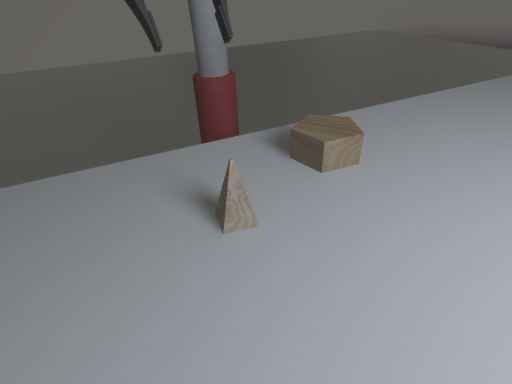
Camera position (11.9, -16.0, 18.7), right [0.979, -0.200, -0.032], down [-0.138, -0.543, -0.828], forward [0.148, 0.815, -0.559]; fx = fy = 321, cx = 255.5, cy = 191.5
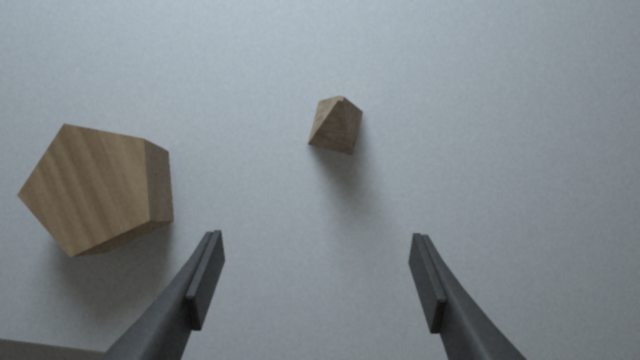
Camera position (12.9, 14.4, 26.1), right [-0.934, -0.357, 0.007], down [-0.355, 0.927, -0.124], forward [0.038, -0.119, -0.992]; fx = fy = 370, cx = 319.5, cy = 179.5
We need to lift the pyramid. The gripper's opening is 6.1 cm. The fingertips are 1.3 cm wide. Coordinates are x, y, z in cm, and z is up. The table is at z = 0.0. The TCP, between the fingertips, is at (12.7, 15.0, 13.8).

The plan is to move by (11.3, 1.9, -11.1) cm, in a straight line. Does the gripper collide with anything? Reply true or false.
true

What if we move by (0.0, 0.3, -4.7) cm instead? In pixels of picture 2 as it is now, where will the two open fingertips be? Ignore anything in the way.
(247, 246) and (381, 248)

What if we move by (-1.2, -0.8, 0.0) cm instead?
(266, 234) and (451, 237)

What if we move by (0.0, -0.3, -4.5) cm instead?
(251, 234) and (387, 236)

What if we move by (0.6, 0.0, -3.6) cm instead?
(231, 235) and (375, 237)

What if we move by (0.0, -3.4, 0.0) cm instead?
(263, 149) and (443, 152)

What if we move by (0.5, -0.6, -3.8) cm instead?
(240, 224) and (381, 226)
